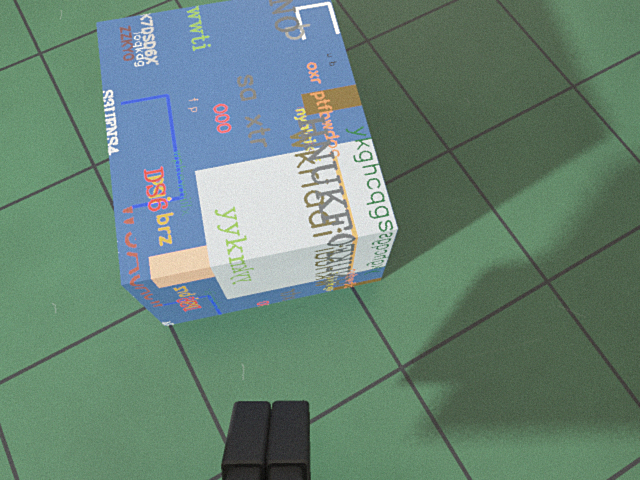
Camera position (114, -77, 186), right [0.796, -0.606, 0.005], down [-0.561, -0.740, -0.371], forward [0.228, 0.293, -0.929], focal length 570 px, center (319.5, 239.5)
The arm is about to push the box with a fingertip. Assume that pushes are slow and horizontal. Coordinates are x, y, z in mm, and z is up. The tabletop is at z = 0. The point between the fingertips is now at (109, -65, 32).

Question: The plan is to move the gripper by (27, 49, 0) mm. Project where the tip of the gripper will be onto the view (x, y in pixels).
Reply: (249, 239)

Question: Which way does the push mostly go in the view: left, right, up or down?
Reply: up

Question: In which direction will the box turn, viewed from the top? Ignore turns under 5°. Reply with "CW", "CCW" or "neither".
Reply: neither
